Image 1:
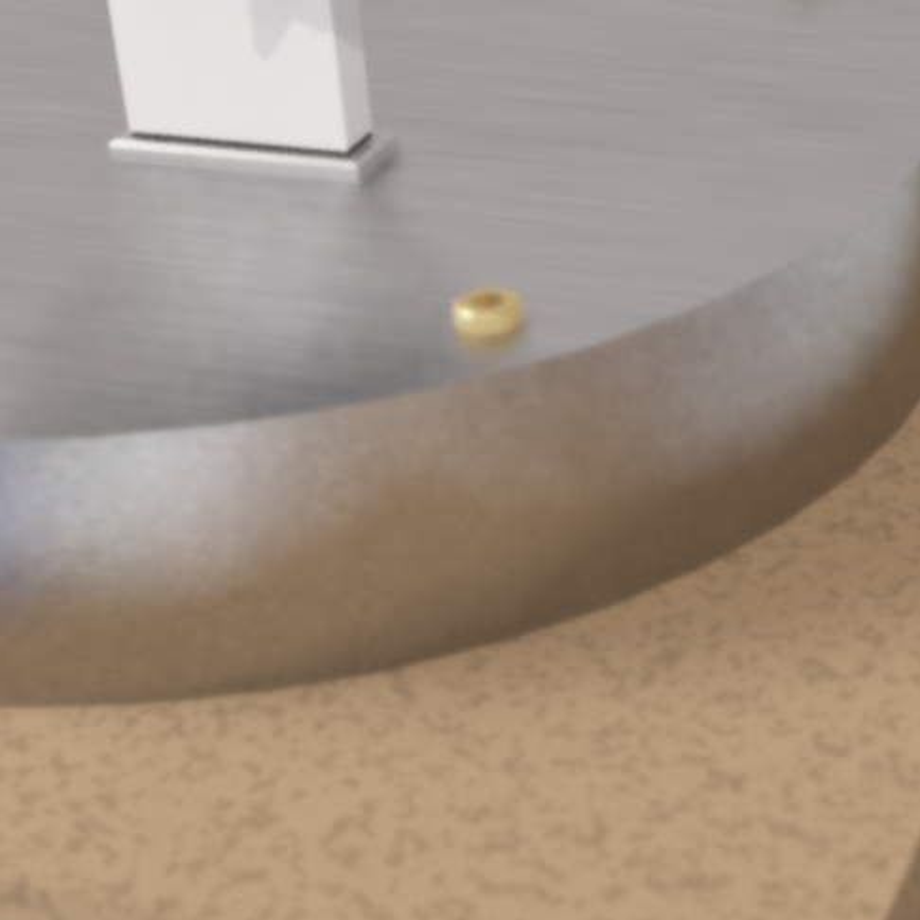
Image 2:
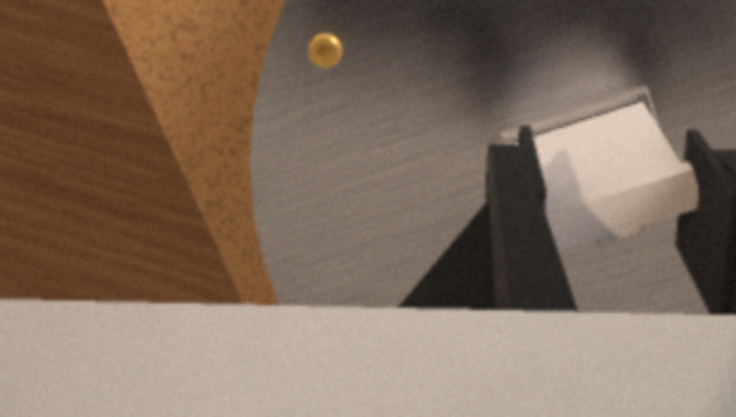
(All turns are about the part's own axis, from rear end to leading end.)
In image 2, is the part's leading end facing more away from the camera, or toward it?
away
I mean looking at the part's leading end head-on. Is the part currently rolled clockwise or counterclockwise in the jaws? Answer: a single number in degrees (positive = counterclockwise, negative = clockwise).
-21
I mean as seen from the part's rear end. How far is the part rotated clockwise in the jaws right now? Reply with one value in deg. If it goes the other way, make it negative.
-21
